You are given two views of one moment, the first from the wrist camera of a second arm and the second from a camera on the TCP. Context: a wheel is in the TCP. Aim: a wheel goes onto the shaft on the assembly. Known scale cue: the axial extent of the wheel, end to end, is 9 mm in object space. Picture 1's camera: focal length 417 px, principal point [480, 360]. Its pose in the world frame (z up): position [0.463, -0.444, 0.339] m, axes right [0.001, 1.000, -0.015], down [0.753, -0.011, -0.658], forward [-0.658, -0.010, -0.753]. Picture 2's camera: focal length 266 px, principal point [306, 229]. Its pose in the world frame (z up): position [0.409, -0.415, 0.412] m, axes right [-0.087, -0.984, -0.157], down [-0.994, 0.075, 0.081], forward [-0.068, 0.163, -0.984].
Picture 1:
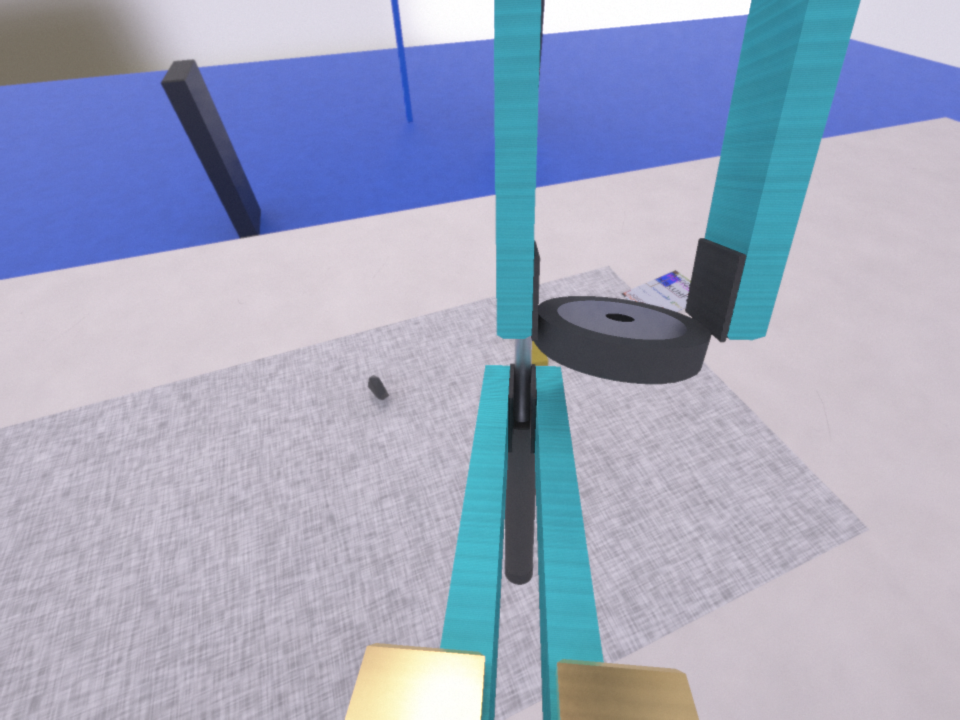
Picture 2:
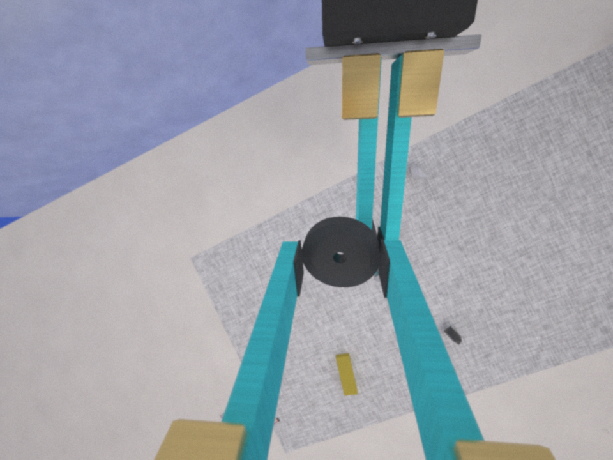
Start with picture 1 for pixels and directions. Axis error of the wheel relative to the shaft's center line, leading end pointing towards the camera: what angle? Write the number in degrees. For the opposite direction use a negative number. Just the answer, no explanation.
3
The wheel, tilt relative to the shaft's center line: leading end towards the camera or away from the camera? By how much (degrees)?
Towards, 3 deg
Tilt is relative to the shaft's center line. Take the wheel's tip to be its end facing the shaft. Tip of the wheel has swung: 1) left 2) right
1
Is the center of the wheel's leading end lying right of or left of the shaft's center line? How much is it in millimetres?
Right, 27 mm
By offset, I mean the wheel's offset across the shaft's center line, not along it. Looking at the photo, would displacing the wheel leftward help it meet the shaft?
Yes
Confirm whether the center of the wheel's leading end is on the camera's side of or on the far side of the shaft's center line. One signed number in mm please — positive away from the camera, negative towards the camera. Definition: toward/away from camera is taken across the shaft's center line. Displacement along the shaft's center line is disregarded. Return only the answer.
-23
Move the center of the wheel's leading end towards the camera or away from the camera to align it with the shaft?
Away
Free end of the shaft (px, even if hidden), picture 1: [523, 332]
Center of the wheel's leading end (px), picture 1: [613, 349]
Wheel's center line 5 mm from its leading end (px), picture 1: [616, 332]
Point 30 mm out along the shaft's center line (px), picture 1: [525, 242]
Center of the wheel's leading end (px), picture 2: [341, 248]
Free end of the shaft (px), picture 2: [378, 278]
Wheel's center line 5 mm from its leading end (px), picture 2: [340, 253]
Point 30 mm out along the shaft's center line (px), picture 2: [386, 313]
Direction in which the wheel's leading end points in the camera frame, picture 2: [0.19, -0.51, 0.84]
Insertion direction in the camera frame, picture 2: [0.10, -0.47, 0.88]
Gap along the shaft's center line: 5 mm
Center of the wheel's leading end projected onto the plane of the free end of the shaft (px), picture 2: [340, 244]
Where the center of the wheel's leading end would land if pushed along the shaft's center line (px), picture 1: [611, 366]
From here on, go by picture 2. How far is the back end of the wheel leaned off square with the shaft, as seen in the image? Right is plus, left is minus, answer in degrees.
-6°
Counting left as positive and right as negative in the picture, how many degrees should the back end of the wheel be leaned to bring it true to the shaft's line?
-6°
